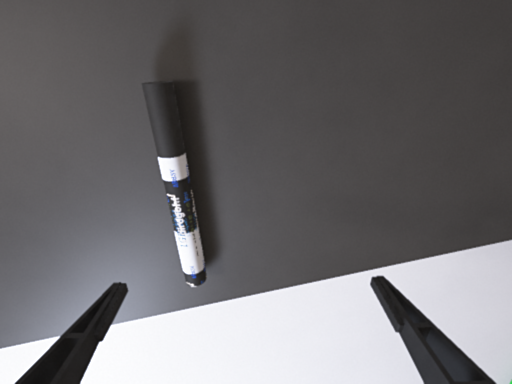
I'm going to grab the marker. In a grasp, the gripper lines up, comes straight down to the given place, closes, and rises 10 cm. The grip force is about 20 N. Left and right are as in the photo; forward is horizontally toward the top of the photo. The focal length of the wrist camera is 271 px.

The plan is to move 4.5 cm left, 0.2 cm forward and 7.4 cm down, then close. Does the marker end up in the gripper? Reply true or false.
true

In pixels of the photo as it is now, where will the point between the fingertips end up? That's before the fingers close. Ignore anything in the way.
(179, 196)

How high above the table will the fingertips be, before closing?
0.8 cm
